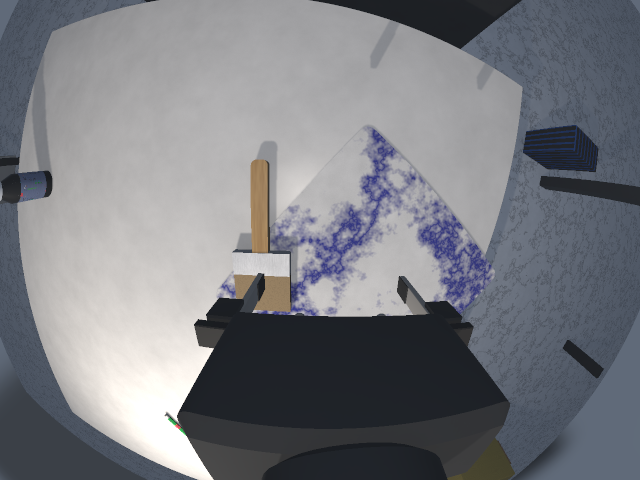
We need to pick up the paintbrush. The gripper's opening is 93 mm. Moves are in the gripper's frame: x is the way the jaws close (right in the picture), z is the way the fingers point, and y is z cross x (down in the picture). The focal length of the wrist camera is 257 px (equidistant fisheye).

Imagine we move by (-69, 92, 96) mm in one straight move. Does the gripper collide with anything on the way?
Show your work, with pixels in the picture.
Path of the gripper's tip: (332, 283) to (266, 319)
Height above the table: 113 mm to 17 mm
Nothing is in the way.
Answer: No
